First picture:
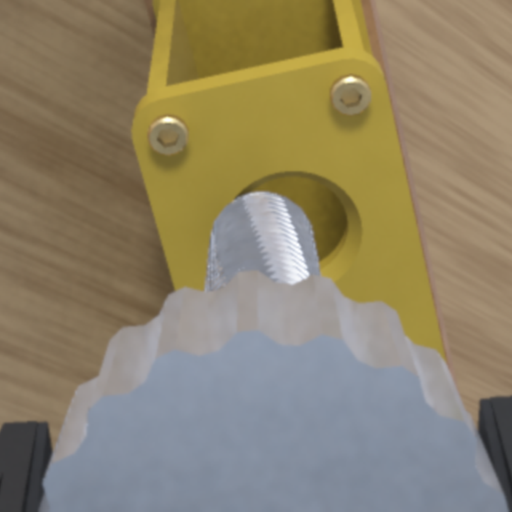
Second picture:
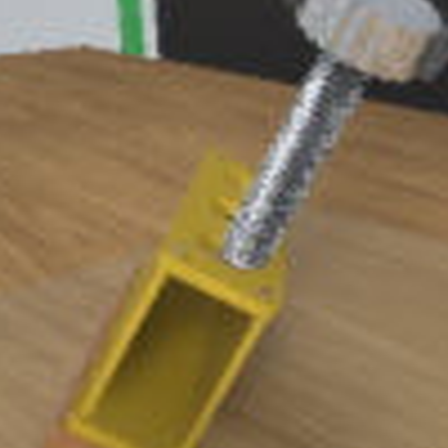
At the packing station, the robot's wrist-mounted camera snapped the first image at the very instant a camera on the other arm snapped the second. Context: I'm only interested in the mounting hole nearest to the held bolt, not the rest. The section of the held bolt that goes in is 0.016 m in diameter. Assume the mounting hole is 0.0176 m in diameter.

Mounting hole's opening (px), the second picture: x=227, y=252
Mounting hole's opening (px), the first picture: x=292, y=234
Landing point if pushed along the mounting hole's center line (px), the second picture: x=240, y=260
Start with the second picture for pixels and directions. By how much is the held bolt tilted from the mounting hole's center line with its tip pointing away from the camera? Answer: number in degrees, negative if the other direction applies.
+15
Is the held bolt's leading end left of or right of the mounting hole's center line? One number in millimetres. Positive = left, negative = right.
-4.7
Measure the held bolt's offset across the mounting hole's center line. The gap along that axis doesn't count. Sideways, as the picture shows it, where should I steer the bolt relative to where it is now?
Further left
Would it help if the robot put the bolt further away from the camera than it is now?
Yes
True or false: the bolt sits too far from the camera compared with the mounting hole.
False
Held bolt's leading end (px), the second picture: x=243, y=254
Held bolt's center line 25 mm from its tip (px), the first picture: x=263, y=292
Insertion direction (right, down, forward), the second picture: [-0.50, 0.86, 0.10]
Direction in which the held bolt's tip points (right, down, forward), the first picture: [-0.02, -0.04, 1.00]
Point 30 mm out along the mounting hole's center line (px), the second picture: x=274, y=169
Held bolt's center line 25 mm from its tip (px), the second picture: x=277, y=191
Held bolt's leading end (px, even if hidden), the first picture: x=261, y=241
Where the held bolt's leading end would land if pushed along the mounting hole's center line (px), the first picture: x=261, y=234
